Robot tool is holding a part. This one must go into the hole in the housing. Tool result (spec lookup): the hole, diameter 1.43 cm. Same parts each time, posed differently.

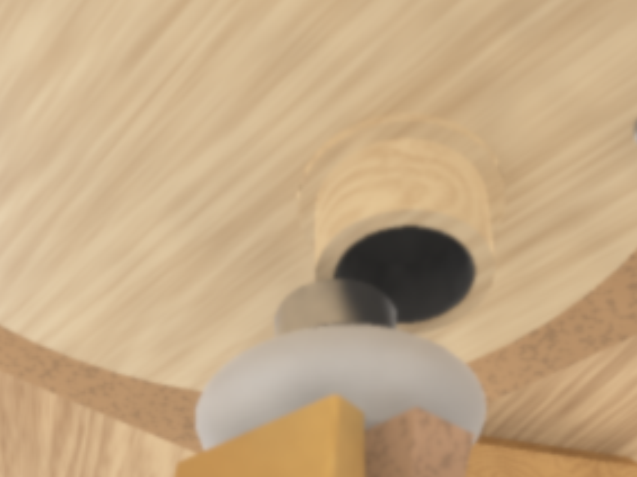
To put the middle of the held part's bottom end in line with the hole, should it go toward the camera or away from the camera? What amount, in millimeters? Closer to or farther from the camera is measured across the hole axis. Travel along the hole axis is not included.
4.5 mm toward
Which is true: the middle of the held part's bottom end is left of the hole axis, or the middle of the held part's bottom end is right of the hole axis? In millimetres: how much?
7.7 mm left
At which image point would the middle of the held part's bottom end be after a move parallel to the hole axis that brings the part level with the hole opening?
x=334, y=309

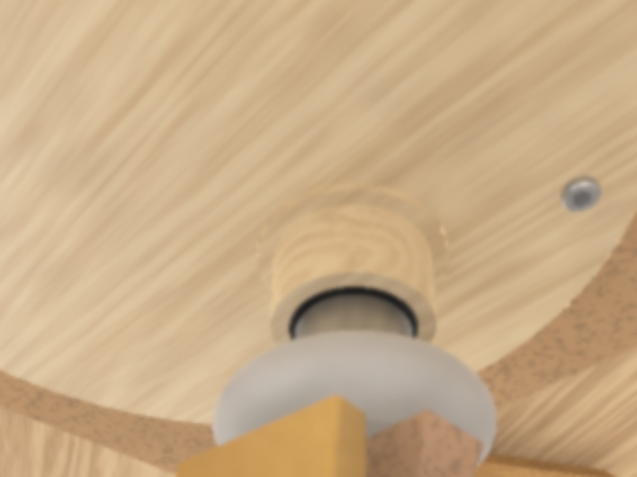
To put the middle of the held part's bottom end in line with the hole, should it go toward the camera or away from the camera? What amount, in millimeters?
0.0 mm
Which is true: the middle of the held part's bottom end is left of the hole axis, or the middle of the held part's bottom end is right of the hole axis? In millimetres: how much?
0.0 mm
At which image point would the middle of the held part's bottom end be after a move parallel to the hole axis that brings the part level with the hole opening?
x=353, y=330

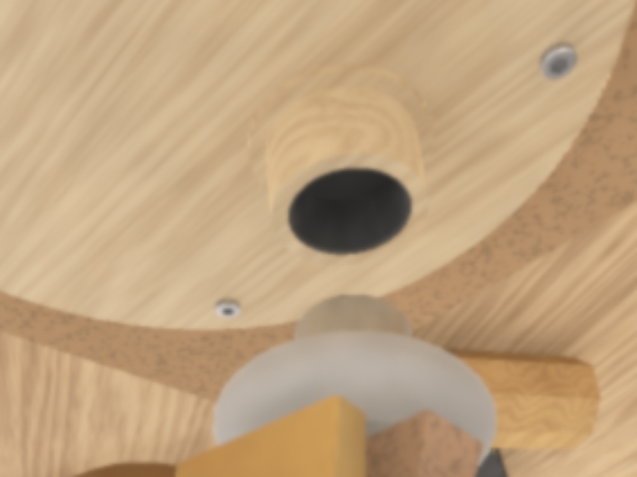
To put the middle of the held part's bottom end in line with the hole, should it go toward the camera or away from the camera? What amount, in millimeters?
1.3 mm toward
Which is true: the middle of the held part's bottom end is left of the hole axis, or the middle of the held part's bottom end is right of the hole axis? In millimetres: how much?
1.4 mm left
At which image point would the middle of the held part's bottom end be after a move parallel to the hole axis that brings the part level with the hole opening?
x=339, y=223

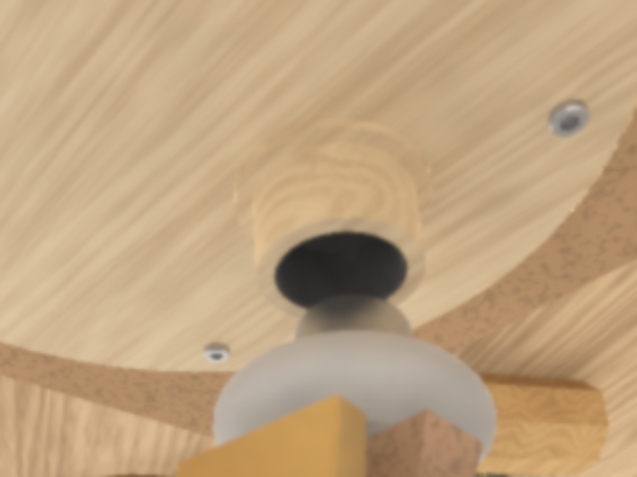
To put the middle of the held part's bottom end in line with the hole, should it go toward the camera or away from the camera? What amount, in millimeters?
4.1 mm toward
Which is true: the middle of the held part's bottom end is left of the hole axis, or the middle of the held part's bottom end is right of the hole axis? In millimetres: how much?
0.8 mm right
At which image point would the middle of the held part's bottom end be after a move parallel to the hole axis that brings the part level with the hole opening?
x=350, y=295

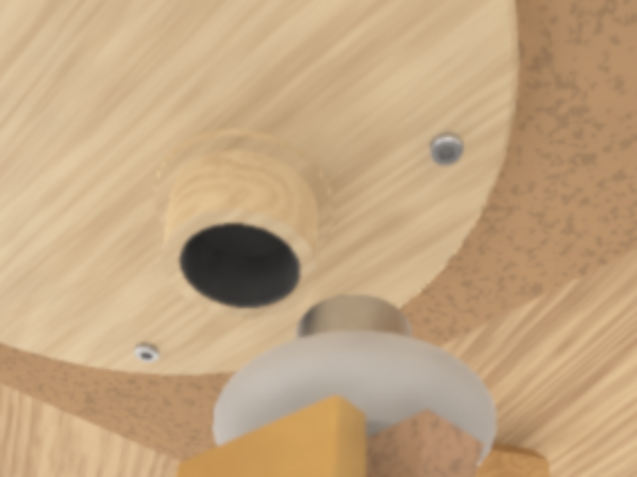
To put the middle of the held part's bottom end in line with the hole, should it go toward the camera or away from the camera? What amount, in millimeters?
3.8 mm away
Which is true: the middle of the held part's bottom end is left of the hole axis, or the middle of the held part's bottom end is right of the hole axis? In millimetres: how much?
13.8 mm right
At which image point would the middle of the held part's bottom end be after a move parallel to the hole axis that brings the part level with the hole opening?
x=352, y=253

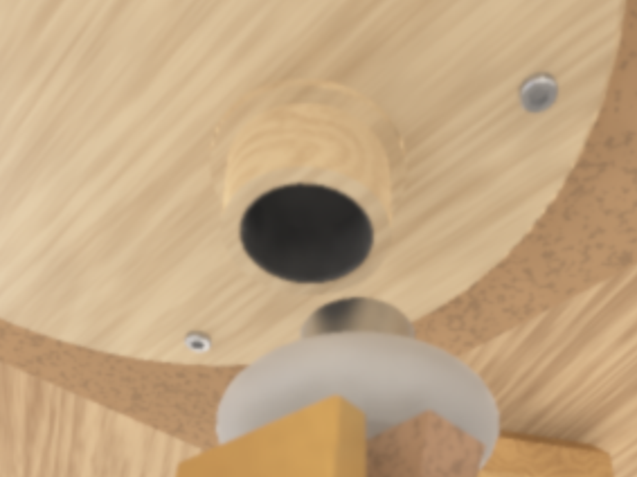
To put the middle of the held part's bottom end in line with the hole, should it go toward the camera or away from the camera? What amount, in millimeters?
6.9 mm toward
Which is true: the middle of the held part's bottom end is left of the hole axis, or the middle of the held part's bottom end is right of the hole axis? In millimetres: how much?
5.9 mm right
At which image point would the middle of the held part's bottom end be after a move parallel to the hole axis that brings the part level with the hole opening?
x=356, y=281

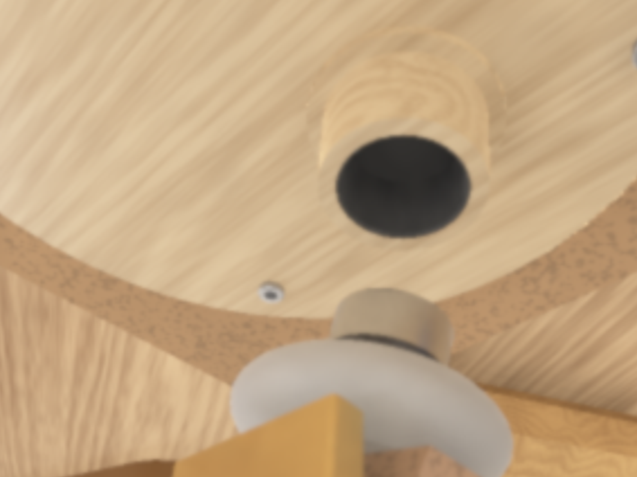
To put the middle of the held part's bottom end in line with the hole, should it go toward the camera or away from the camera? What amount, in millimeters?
5.6 mm toward
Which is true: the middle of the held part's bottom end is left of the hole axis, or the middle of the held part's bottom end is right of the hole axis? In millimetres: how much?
0.2 mm left
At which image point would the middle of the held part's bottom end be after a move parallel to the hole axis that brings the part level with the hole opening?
x=399, y=226

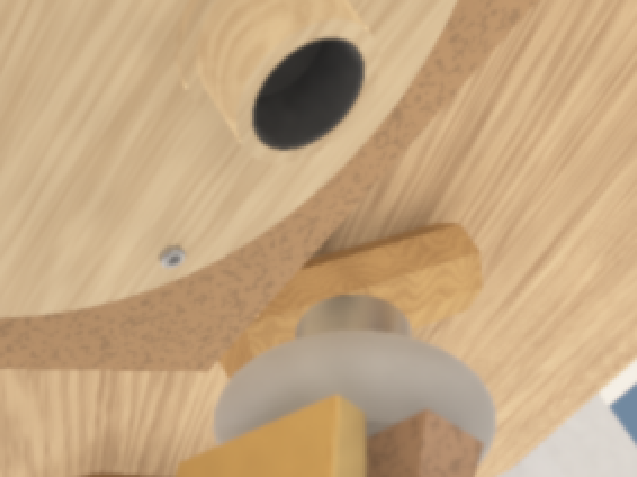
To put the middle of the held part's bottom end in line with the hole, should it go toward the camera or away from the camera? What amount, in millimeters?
3.0 mm toward
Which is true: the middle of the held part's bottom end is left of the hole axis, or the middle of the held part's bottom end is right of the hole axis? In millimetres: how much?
10.5 mm left
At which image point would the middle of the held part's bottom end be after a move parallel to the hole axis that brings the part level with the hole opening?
x=248, y=166
